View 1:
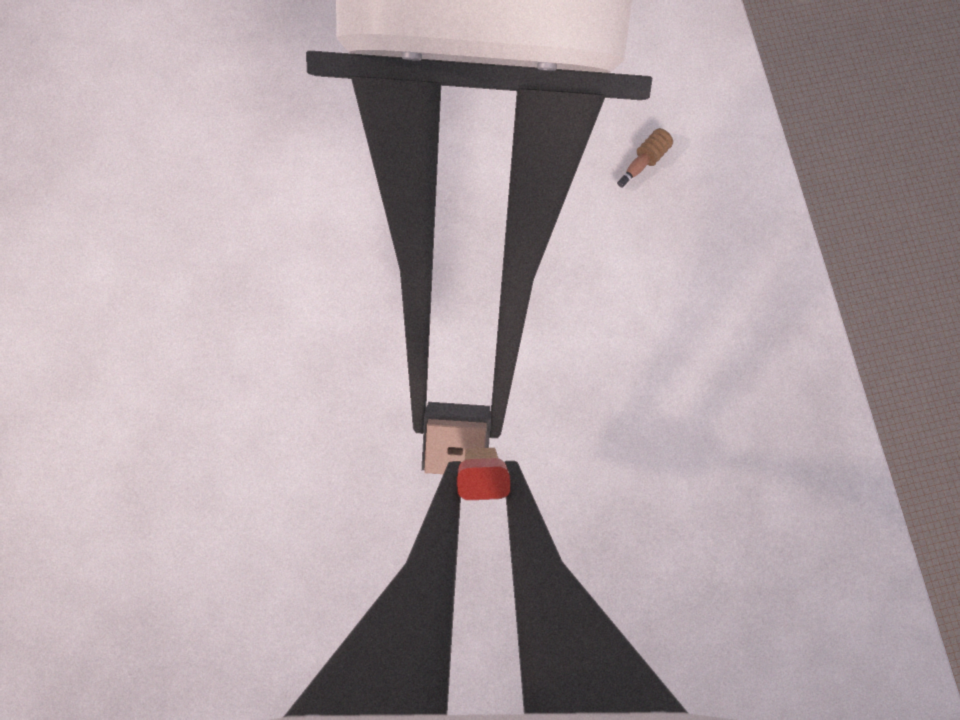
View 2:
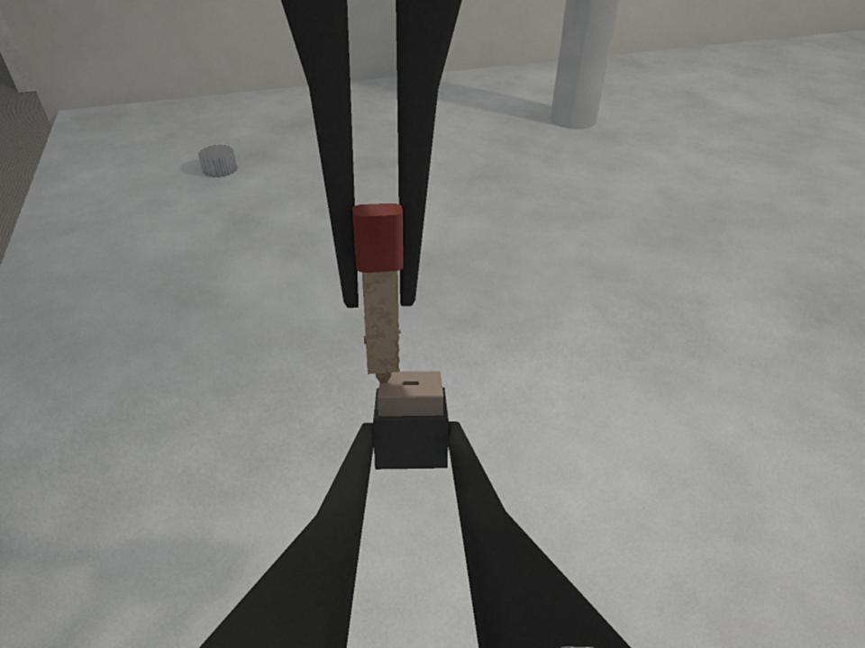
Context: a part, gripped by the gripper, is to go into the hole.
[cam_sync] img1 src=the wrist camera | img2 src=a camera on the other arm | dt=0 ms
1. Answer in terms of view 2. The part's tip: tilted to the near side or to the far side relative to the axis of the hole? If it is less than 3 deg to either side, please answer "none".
far side
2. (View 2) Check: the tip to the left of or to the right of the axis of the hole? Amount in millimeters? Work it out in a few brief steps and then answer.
Tip at (383, 381), hole at (410, 383)
Gap along the axis ≈ 0.3 mm
Pushed straight in, it lands at (383, 382)
Its miss has a component of 26.9 px left
Scale that way ≈ 3.38 px/mm
Offset = 26.9 / 3.38 = 8.0 mm
Answer: 8.0 mm left
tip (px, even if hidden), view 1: (480, 454)
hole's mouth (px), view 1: (455, 451)
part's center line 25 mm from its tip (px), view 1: (481, 465)
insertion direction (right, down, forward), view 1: [0.00, -0.18, 0.98]
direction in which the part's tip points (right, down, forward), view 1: [-0.01, 0.02, 1.00]
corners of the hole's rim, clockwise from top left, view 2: (402, 381), (418, 381), (419, 384), (402, 385)
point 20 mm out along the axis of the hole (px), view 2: (410, 320)
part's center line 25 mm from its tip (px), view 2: (381, 310)
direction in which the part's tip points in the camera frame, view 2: [-0.02, 0.83, 0.55]
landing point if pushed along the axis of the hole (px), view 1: (480, 454)
